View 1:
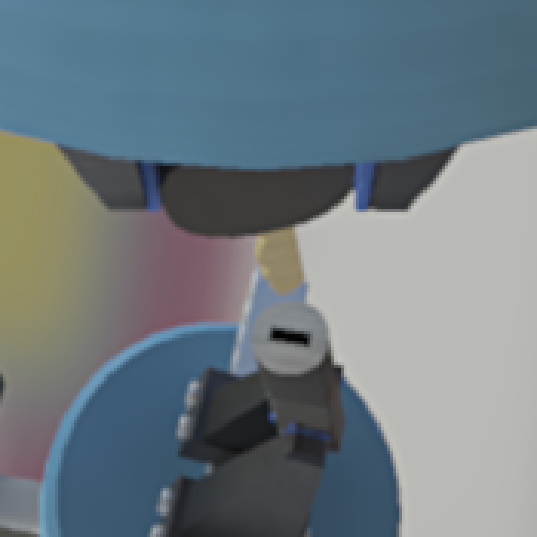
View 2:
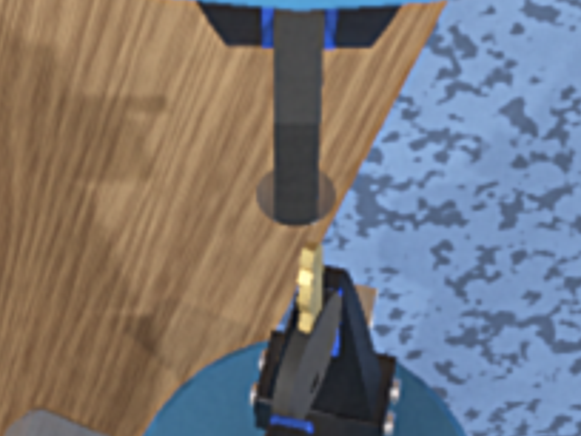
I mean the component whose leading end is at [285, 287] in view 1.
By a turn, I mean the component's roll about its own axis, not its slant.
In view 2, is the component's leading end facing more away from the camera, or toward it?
toward
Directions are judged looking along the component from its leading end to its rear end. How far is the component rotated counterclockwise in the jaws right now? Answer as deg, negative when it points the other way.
-10
